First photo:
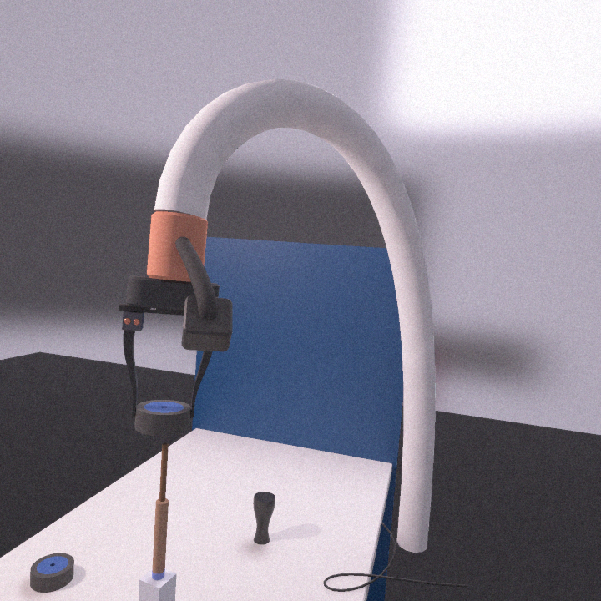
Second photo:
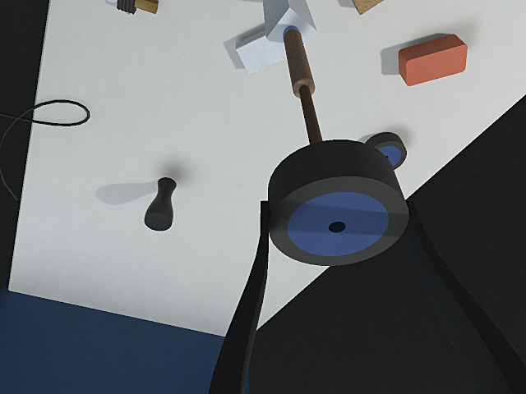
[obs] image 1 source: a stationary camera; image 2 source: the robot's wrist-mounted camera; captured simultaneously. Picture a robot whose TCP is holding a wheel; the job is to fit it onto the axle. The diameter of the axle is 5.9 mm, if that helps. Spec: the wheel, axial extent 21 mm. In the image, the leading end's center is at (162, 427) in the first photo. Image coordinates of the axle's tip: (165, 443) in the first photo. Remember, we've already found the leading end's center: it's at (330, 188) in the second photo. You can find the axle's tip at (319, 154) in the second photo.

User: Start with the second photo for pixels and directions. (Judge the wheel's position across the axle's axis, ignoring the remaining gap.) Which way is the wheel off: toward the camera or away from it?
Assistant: Away from the camera, 8.6 mm.

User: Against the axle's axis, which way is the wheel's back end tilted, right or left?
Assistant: Left

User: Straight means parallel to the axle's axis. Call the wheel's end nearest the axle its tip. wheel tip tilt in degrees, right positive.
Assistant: 2
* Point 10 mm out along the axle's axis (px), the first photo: (165, 433)
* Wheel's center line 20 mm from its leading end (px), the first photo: (164, 407)
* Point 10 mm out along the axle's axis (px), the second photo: (322, 169)
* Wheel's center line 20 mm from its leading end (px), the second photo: (337, 225)
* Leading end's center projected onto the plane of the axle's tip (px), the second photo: (325, 169)
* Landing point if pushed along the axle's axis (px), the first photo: (161, 440)
